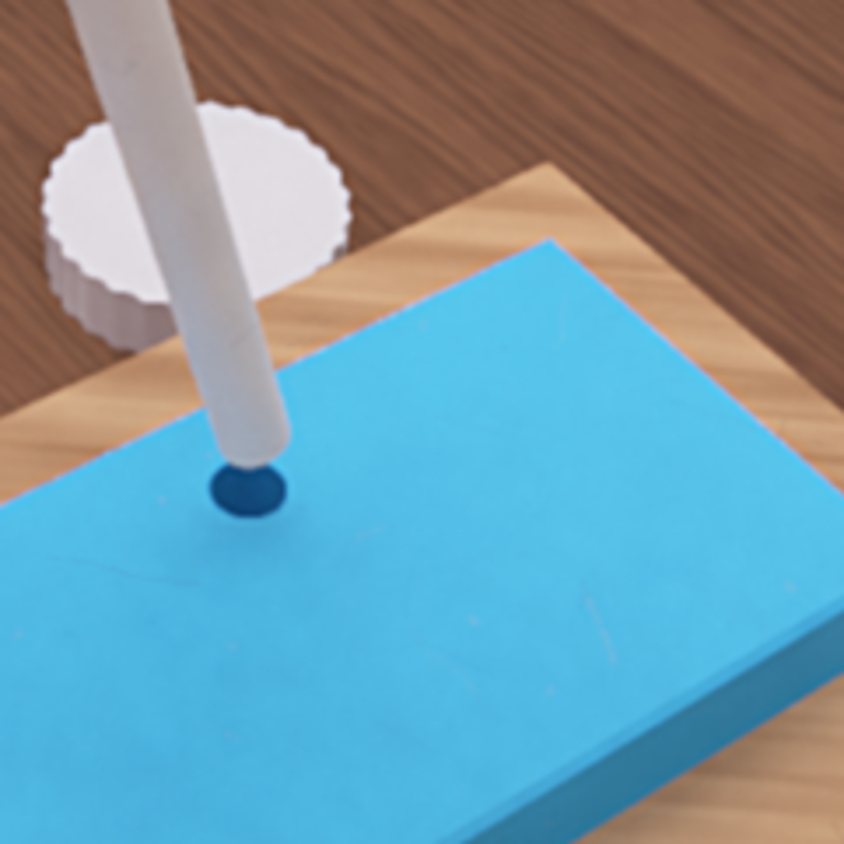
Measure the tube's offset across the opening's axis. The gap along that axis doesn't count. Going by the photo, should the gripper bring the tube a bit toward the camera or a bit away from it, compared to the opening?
A bit away from the camera, 4.4 mm.

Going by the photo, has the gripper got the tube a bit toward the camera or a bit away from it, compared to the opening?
A bit toward the camera, 4.4 mm.

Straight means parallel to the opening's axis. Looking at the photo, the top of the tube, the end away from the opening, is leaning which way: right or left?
left

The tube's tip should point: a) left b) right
a

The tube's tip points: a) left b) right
b

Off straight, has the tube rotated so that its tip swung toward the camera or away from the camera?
Away from the camera
